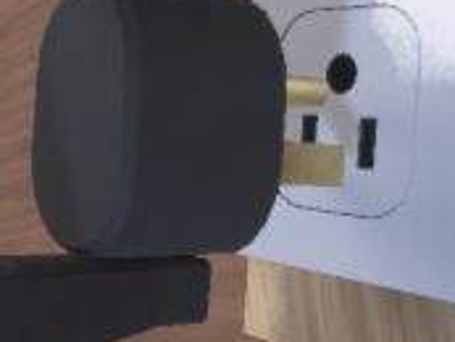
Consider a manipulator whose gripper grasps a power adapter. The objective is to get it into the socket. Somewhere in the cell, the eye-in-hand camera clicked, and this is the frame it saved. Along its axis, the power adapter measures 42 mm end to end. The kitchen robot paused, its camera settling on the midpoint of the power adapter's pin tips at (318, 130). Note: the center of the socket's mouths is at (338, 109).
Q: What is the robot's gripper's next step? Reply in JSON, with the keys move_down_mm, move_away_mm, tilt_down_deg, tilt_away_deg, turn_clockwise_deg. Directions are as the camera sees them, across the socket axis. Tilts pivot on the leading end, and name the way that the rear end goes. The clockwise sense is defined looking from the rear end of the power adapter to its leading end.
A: {"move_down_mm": -3.6, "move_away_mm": 0.5, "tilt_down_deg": -1, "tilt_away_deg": -7, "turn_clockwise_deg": -1}
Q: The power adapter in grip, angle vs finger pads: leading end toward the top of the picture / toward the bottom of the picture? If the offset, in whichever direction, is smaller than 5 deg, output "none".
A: none
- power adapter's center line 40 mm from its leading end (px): (90, 117)
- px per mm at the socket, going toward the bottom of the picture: 6.1
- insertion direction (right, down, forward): [0.77, 0.07, 0.63]
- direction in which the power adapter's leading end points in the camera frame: [0.84, 0.05, 0.53]
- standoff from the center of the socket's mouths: 4.9 mm
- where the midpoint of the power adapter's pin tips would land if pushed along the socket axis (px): (338, 131)
